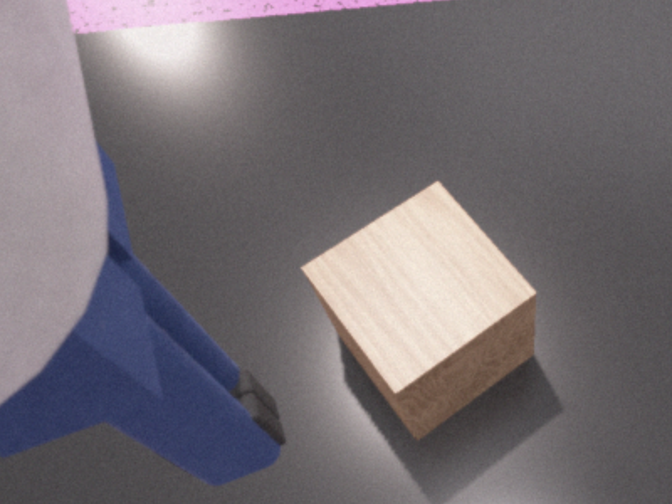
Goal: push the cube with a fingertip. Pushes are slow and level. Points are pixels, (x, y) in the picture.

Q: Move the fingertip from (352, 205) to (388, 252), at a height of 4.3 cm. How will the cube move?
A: It slides along with almost no turn.
